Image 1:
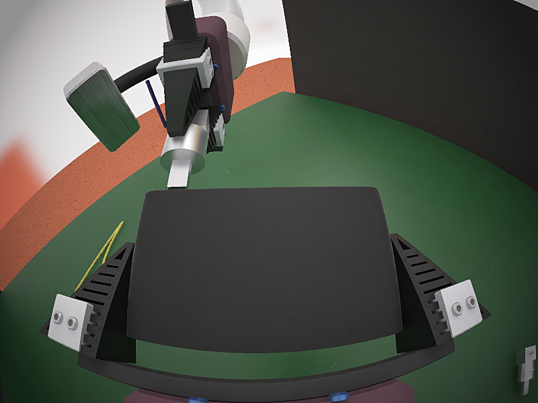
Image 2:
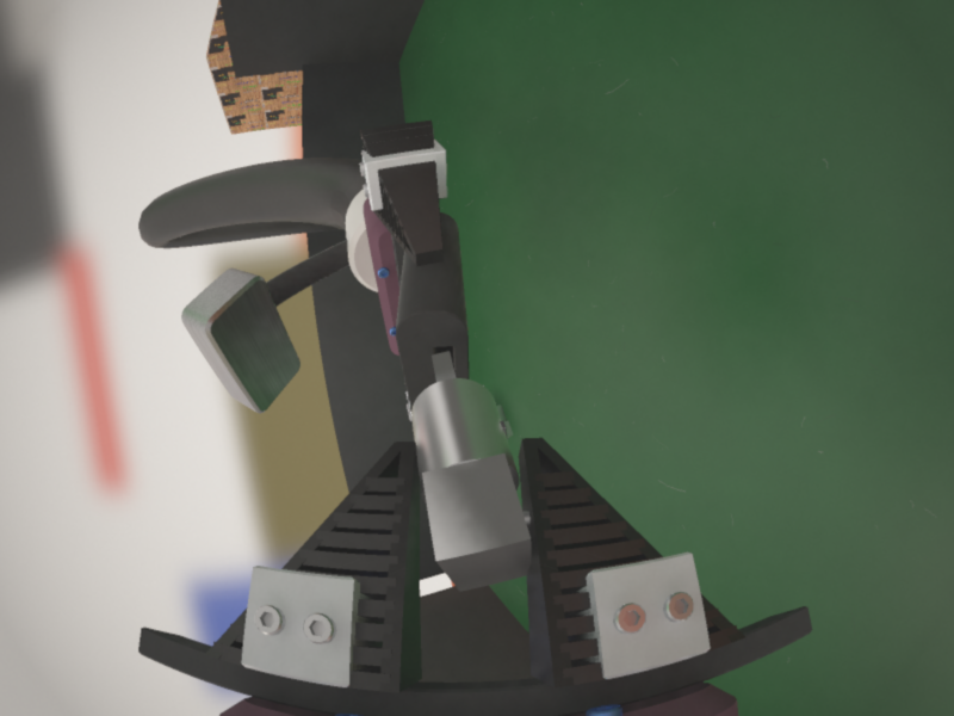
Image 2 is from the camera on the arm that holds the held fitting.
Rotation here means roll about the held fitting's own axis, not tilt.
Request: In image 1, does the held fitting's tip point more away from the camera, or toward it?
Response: Toward
